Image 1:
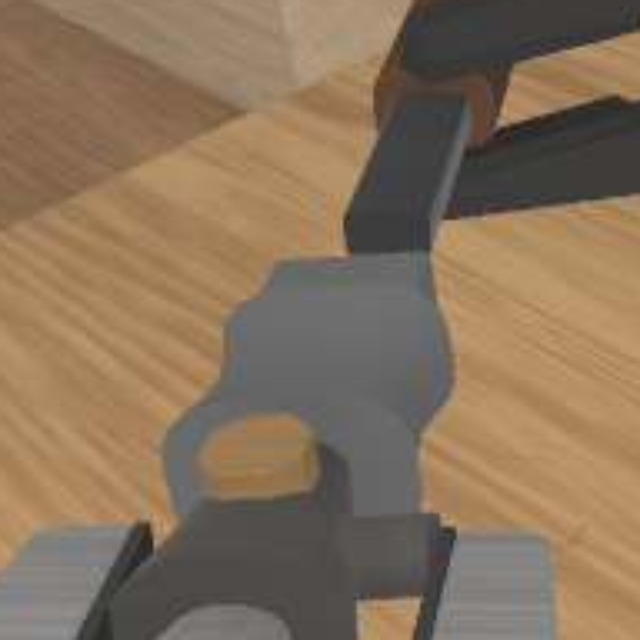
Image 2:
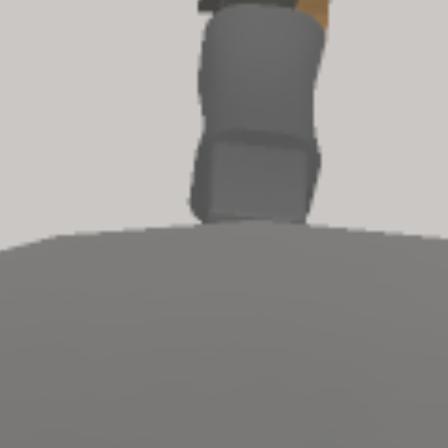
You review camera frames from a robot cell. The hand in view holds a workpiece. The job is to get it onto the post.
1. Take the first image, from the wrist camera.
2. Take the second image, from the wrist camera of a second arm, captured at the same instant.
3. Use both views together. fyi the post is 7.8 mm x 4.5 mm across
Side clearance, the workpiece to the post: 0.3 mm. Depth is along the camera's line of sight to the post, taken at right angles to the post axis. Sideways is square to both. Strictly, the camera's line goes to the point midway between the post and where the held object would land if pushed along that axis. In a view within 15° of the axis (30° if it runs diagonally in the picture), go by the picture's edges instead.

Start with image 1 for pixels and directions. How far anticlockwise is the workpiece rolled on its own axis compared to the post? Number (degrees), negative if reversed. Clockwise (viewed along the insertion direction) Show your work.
Across its leading end, its midline runs from (283, 310) to (438, 300)
Matched to the post, that would run from (282, 304) to (438, 306)
So it's rolled about 5° anticlockwise
Answer: 5
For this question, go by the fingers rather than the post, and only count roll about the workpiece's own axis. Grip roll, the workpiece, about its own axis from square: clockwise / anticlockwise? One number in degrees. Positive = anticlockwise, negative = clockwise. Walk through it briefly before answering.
Across its leading end, its midline runs from (283, 310) to (438, 300)
Square in the fingers, that would run from (282, 304) to (438, 306)
So it's rolled about 5° anticlockwise
Answer: 5
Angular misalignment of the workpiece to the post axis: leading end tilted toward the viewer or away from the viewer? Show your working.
Leading end at (360, 305)
30 mm back along its center line: (272, 528)
If it were straight, that would be at (271, 544)
The difference has a component of 15.7 px toward the viewer
At about 11.47 px/mm, that's 15.7 / 11.47 = 1.4 mm
Its back end leans asin(1.4 / 30) = 3° that way, so its leading end points away from the viewer
Answer: Away
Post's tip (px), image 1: (387, 235)
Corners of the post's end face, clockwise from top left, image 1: (342, 212), (428, 214), (431, 257), (345, 255)
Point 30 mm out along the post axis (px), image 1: (311, 438)
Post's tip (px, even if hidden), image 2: (251, 349)
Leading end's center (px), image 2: (250, 252)
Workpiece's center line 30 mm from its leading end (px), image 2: (262, 20)
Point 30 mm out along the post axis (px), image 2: (250, 106)
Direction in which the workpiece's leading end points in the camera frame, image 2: [-0.05, 0.93, -0.36]
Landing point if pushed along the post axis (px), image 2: (250, 349)
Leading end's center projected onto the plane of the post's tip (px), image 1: (386, 235)
